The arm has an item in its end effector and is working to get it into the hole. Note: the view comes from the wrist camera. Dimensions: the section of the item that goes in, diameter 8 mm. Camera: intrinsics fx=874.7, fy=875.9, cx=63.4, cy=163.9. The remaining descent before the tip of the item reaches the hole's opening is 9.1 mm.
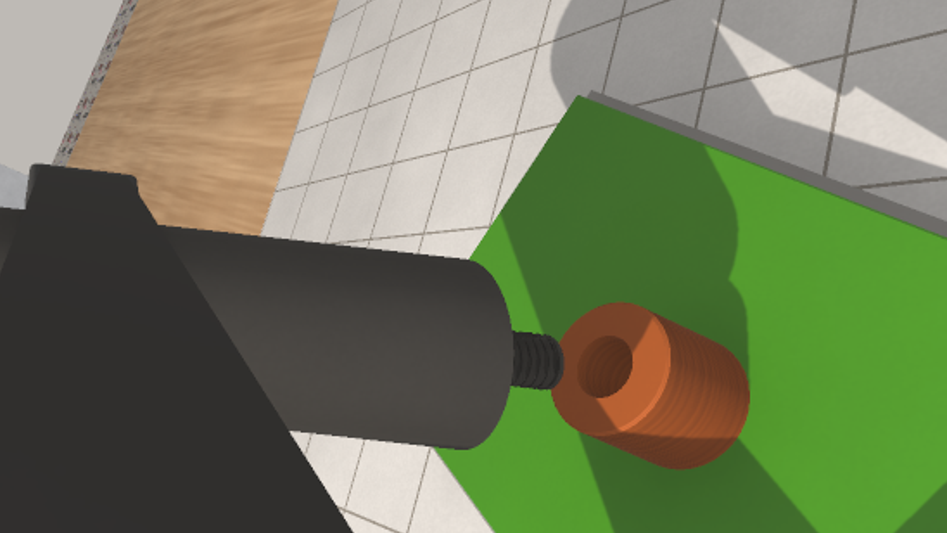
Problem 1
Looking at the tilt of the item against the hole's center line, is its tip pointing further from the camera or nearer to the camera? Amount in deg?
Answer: 5 deg nearer

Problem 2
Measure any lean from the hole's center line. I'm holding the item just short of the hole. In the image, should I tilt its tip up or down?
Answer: Down

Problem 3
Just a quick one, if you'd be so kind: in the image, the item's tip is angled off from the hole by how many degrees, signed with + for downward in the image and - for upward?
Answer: -17°

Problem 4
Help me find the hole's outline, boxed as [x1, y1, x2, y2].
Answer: [576, 335, 632, 397]

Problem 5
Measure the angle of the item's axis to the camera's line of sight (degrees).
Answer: 56

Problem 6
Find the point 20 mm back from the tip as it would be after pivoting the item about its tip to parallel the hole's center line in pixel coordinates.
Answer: [432, 310]

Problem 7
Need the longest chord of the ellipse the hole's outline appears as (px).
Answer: 65

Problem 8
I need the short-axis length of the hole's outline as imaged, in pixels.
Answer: 53

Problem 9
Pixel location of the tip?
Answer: [548, 362]

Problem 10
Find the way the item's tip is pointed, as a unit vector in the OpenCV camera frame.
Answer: [0.99, 0.12, 0.07]

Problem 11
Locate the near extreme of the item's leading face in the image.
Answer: [564, 371]

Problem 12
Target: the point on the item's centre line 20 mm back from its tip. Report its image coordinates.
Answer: [413, 347]

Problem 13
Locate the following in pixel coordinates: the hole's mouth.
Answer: [603, 366]

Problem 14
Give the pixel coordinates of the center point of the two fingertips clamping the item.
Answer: [63, 284]

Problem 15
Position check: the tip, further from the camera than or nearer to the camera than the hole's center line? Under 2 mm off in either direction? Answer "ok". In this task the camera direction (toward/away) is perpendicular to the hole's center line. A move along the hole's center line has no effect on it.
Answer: ok
